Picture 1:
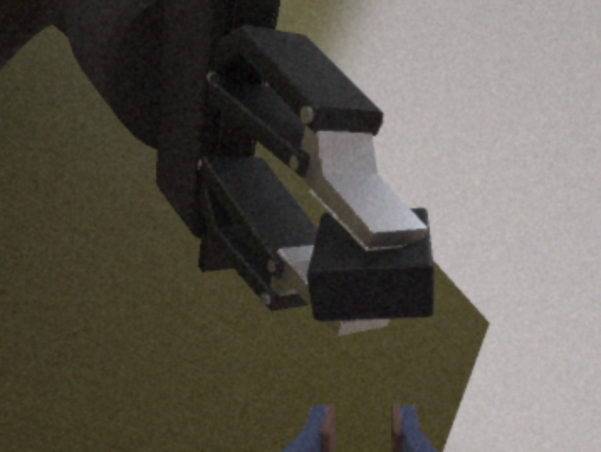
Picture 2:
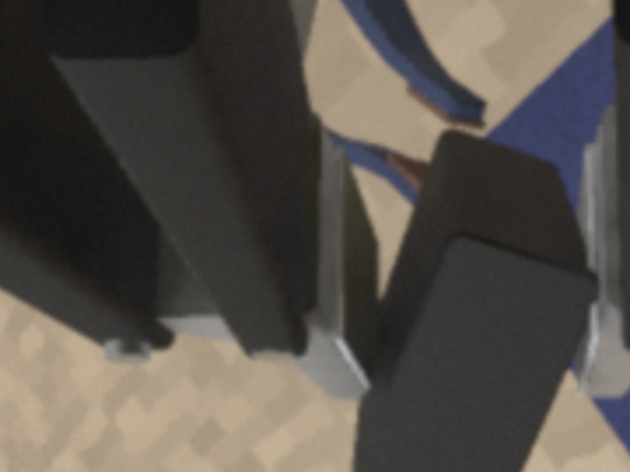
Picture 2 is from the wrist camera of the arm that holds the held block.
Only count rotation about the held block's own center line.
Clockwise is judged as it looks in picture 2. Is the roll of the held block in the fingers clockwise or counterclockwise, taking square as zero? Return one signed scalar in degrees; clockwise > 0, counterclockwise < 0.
+22

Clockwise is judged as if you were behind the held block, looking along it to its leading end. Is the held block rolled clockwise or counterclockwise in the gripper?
clockwise

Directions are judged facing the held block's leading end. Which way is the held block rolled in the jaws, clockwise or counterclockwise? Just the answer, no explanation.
counterclockwise

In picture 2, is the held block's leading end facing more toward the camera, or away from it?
away

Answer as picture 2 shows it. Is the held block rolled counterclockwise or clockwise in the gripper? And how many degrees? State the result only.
clockwise, 22°

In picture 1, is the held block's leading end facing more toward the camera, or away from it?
toward
